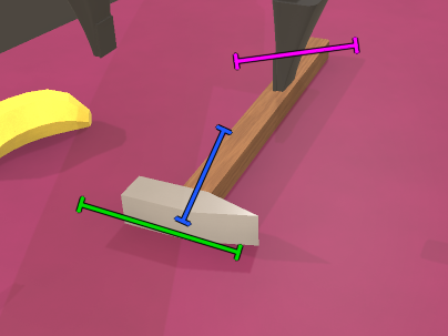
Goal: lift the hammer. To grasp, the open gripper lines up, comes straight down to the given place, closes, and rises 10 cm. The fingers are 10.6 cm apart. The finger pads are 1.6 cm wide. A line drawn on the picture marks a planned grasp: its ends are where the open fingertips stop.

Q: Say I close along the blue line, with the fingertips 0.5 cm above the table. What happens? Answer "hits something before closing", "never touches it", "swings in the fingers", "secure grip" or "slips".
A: hits something before closing
